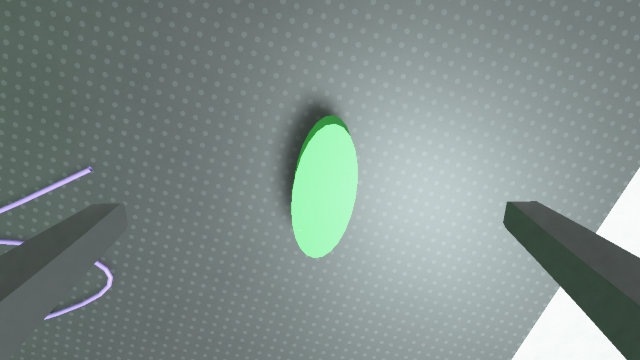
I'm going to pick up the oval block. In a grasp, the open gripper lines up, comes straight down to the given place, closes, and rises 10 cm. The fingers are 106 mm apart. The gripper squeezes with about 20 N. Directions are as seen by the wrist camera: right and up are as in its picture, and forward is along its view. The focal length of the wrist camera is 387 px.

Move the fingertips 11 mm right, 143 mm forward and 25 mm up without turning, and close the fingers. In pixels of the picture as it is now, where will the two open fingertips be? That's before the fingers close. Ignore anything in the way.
(253, 156) and (417, 155)

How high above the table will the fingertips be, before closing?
22 mm

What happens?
It's held firmly, and lifts cleanly.

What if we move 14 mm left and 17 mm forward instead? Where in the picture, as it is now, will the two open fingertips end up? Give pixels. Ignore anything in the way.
(109, 209) and (436, 207)

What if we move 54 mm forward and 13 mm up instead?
(190, 171) and (443, 170)

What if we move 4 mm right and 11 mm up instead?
(141, 175) and (520, 173)
